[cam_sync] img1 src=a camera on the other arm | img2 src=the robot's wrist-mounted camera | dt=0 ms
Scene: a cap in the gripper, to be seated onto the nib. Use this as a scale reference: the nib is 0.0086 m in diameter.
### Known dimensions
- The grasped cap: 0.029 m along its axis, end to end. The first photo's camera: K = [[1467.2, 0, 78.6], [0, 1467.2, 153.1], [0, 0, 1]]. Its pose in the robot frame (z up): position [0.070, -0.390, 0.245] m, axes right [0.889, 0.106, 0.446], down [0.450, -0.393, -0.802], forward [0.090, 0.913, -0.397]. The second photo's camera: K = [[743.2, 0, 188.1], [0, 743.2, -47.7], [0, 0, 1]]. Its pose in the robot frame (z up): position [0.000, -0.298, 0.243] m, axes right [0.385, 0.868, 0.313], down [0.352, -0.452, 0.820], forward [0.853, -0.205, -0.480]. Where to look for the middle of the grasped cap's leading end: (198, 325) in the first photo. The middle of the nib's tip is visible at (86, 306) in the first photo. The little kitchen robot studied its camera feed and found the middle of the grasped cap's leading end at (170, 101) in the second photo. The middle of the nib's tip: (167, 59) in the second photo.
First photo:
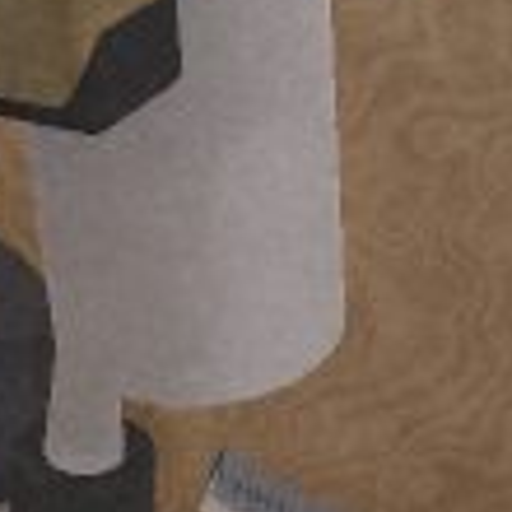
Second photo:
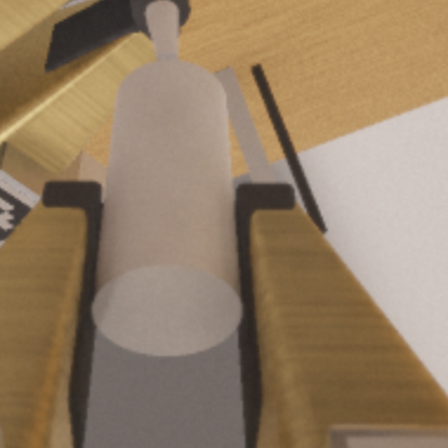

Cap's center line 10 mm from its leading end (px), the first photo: (180, 139)
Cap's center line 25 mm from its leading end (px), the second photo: (167, 277)
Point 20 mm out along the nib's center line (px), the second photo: (186, 198)
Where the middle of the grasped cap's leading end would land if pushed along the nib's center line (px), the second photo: (170, 95)
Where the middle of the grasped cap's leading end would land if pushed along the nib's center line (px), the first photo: (197, 343)

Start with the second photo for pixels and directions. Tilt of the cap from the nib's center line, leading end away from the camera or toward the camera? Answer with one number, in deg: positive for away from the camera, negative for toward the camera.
5

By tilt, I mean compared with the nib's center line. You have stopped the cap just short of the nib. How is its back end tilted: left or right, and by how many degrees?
Left, 6°

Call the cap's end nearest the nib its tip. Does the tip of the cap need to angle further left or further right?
Further left

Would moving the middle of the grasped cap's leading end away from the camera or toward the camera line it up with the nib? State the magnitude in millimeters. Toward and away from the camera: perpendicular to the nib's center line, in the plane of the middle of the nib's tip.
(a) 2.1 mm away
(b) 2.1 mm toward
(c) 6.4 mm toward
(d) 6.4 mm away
c

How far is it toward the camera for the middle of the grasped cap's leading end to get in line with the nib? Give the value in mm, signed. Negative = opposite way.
6.4
